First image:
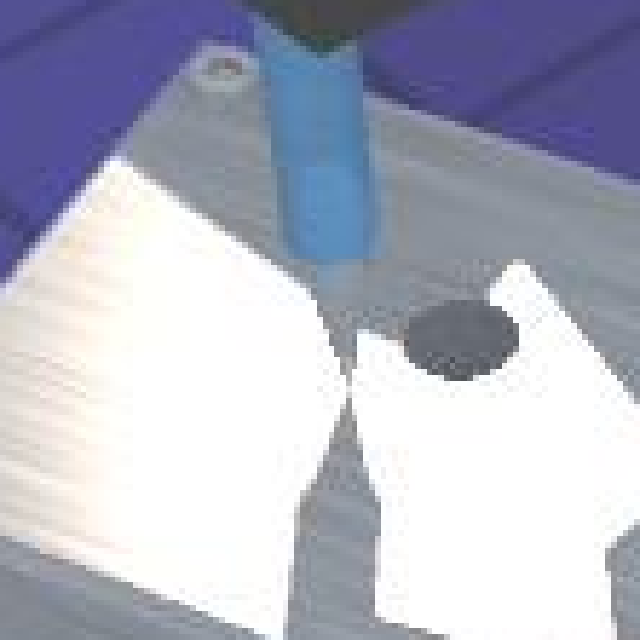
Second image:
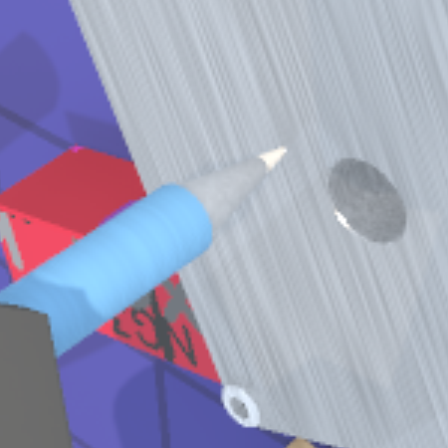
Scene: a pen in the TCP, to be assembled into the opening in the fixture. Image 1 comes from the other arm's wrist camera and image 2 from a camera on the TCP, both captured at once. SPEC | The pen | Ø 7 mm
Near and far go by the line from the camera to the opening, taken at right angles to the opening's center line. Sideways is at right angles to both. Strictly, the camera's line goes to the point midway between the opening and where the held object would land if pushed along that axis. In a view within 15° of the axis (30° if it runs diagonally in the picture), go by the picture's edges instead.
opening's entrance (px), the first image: (460, 337)
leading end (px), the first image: (349, 384)
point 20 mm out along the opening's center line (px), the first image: (446, 137)
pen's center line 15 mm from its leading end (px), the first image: (330, 227)
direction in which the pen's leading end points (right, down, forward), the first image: [0.03, 0.62, 0.78]
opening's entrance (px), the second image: (365, 202)
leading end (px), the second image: (283, 150)
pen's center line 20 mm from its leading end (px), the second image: (140, 247)
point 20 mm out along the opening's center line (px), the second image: (220, 318)
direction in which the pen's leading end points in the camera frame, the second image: [0.65, -0.42, 0.63]
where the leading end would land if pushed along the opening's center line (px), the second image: (284, 149)
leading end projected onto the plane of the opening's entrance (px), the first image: (349, 386)
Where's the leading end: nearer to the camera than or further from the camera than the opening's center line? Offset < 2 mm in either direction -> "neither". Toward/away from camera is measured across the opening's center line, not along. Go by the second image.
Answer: further
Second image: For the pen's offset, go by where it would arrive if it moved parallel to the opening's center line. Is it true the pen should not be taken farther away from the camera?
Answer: Yes
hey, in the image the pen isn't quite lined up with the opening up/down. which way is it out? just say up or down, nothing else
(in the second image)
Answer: up
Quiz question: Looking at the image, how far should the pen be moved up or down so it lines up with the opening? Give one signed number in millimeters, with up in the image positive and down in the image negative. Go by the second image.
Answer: -9 mm
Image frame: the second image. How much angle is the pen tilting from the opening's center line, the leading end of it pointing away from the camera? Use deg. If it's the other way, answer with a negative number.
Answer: 4
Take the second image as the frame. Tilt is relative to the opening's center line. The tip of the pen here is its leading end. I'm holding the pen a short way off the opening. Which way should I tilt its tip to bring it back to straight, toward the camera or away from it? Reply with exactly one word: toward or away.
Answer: toward
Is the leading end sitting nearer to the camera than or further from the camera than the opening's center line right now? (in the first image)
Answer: nearer
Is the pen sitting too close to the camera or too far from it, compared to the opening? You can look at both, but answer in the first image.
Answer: Too close
